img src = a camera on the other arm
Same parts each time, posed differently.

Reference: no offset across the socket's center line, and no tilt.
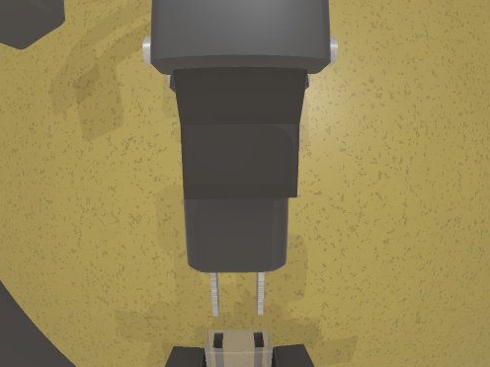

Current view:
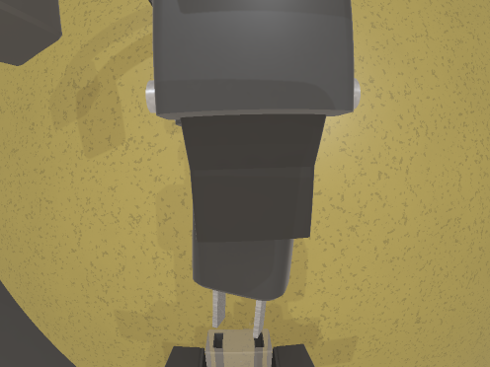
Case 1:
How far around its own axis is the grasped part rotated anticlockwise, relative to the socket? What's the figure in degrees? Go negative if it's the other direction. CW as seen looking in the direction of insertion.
-21
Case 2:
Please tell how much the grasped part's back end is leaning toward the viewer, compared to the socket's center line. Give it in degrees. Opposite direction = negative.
0
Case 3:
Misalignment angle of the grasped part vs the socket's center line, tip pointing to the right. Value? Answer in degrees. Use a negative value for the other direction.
-4
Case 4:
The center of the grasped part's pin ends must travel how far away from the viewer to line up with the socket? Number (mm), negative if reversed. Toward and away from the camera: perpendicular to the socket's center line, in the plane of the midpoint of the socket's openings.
0.0
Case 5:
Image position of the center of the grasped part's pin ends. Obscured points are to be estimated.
(238,328)
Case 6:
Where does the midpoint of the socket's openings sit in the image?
(238,340)

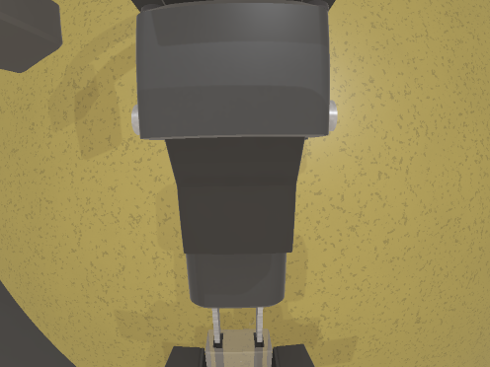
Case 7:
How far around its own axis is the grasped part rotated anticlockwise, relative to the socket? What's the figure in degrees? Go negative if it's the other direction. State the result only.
0
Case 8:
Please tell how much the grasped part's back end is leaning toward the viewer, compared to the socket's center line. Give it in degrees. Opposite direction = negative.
0
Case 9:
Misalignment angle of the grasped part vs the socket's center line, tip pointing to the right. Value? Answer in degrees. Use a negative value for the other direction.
0
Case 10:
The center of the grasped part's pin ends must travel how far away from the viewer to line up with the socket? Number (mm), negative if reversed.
+0.3
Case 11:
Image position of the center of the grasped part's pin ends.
(238,337)
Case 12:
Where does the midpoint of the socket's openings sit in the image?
(238,340)

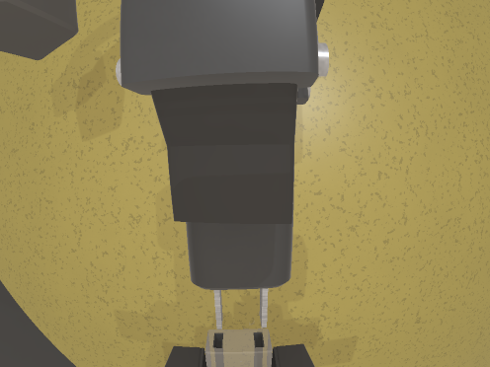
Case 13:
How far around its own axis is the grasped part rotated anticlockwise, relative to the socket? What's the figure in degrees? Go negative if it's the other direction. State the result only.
+1
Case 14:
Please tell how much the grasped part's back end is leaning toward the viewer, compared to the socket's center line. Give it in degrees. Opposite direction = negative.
+1
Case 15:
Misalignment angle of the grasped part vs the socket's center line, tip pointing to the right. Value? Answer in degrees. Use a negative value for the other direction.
0
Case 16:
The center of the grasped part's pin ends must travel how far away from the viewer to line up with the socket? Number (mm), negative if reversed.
+1.5
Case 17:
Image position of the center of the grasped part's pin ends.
(241,323)
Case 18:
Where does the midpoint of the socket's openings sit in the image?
(238,340)

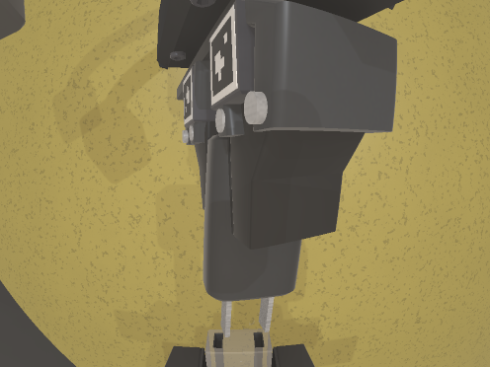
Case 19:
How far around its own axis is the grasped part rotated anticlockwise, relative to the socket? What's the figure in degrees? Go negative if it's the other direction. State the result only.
+14
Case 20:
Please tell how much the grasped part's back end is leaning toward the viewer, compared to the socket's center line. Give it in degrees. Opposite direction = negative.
0
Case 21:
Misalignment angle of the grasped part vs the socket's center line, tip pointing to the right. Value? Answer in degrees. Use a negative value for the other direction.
-4
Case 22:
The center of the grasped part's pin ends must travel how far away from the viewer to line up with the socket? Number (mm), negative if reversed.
-2.3
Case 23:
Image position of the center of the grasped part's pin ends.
(244,329)
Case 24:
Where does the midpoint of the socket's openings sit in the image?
(238,340)

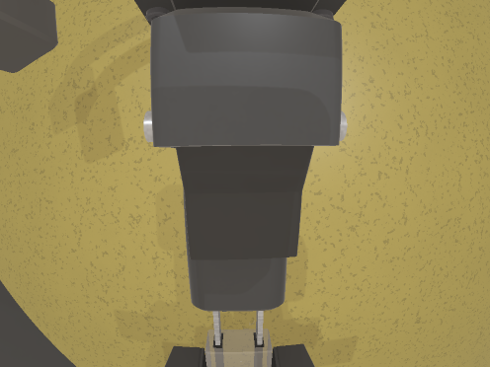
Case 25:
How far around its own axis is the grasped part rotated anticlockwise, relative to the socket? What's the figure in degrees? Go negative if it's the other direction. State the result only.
0
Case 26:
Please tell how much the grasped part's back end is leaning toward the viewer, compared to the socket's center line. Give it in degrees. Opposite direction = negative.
0
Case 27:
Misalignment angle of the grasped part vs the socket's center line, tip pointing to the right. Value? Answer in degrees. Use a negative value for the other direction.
0
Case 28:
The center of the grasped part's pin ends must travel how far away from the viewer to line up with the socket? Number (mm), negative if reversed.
0.0
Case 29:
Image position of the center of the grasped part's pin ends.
(238,339)
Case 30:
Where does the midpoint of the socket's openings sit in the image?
(238,340)

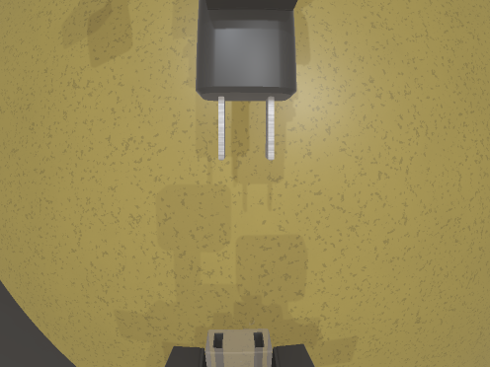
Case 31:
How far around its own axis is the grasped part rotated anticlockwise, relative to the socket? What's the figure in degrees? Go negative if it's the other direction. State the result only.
0
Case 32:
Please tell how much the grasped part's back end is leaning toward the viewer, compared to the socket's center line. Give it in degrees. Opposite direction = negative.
+3
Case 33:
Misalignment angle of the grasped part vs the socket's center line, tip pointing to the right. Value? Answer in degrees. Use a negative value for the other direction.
-1
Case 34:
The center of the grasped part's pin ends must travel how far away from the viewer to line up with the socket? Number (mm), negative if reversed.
-3.9
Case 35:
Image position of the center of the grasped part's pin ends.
(245,159)
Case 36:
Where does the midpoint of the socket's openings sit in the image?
(238,340)

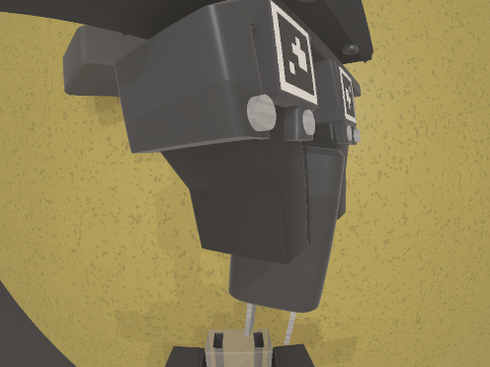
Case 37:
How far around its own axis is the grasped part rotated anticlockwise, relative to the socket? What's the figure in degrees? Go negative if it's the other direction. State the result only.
-19
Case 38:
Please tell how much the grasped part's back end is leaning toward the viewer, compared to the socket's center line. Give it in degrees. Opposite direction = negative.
+2
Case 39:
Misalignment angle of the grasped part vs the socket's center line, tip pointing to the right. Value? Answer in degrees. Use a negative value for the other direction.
-5
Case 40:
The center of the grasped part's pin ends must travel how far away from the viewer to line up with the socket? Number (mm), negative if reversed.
-1.6
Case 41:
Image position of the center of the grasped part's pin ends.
(268,335)
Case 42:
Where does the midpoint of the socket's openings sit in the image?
(238,340)
